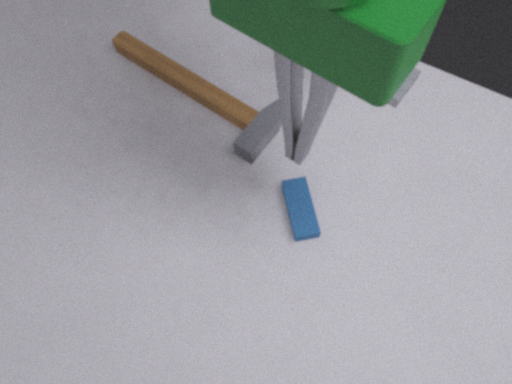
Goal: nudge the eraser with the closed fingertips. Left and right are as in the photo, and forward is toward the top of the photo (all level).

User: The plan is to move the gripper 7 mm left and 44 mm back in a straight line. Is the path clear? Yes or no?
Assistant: Yes
